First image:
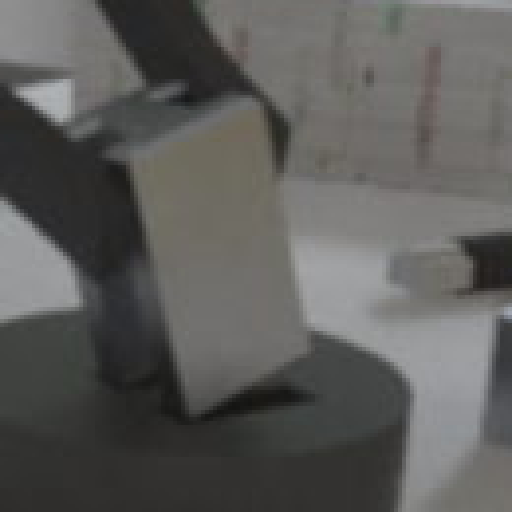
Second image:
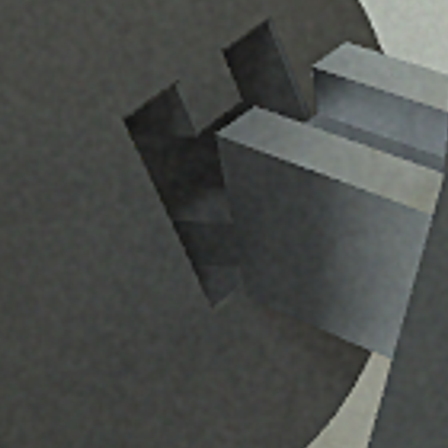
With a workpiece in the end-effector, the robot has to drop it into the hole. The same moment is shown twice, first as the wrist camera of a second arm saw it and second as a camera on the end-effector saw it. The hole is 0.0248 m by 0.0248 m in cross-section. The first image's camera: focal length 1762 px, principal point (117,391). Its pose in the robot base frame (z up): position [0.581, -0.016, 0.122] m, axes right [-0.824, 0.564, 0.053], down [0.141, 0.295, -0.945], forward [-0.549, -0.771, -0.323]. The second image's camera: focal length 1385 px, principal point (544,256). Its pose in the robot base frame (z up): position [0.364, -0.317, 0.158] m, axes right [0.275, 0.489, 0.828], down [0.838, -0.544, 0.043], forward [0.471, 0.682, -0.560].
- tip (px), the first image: (205,371)
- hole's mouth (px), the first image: (203,386)
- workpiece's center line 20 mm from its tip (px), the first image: (178,251)
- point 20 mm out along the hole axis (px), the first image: (212,259)
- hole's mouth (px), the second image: (243,162)
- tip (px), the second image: (288,166)
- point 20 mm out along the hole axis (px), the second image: (371,163)
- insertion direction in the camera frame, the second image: [-0.83, -0.04, 0.56]
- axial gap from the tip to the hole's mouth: 3.7 mm
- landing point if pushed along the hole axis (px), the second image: (266,165)
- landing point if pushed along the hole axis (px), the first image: (204,394)
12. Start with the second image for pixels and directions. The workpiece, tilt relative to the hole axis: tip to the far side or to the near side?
near side
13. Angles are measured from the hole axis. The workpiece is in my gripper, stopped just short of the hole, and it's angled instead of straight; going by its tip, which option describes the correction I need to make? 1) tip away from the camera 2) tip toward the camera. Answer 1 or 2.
1
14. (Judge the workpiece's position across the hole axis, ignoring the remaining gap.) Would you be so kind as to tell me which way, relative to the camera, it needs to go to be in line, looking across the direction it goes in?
Toward the camera
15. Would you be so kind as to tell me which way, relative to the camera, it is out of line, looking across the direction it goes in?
Away from the camera
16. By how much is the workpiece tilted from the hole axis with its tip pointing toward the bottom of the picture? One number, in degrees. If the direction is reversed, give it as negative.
-17
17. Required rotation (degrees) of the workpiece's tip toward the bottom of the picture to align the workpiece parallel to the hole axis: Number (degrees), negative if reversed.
17
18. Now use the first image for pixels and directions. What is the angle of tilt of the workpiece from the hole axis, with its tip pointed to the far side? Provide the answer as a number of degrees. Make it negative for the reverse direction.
10
